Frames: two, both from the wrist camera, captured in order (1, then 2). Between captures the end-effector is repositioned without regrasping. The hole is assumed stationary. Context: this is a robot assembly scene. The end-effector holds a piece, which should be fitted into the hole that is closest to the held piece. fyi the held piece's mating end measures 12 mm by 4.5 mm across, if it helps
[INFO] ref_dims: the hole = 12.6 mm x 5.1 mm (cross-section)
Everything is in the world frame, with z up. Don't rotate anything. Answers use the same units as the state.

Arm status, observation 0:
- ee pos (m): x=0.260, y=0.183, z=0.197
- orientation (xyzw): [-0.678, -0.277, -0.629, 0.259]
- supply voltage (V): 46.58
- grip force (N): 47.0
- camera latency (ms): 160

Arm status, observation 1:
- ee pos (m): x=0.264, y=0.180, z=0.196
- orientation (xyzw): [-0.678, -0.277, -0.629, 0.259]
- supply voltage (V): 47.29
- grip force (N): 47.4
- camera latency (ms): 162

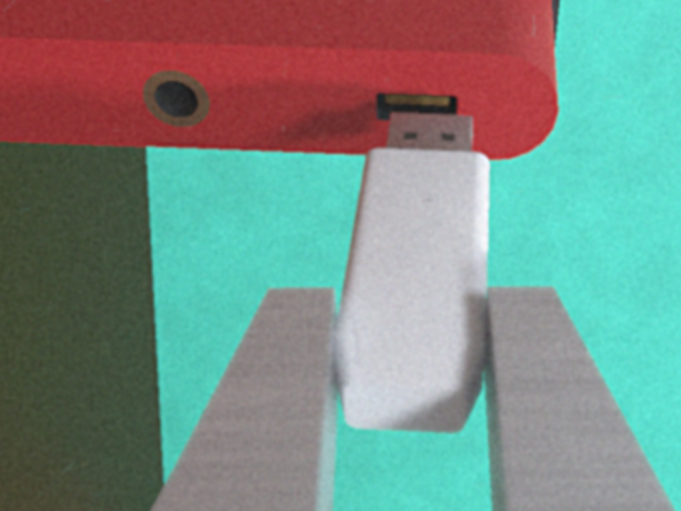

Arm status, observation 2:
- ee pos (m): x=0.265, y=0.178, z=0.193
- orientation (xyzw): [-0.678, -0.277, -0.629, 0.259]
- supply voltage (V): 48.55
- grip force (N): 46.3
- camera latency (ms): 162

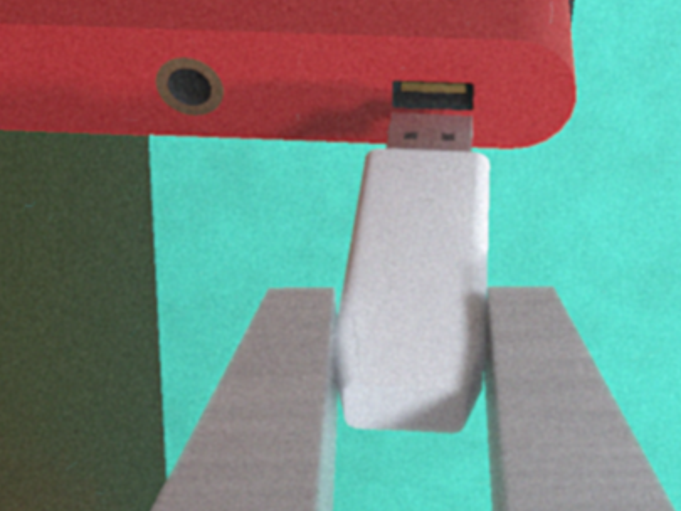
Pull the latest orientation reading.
[-0.678, -0.277, -0.629, 0.259]
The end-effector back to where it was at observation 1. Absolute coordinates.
x=0.264, y=0.180, z=0.196
